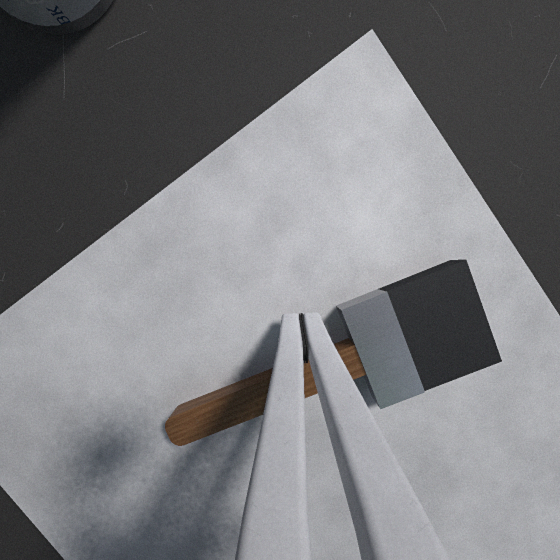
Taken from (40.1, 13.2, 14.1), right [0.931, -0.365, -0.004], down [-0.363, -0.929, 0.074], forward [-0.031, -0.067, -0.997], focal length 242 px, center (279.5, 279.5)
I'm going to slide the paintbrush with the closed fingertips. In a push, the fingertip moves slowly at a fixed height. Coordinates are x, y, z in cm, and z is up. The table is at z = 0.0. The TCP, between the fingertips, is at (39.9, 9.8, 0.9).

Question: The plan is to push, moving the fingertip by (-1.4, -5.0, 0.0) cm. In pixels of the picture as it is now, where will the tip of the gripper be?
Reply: (309, 410)

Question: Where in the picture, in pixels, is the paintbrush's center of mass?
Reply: (360, 354)

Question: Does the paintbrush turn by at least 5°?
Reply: Yes

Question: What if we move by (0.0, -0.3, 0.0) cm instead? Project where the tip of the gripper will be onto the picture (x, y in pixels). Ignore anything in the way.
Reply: (302, 325)
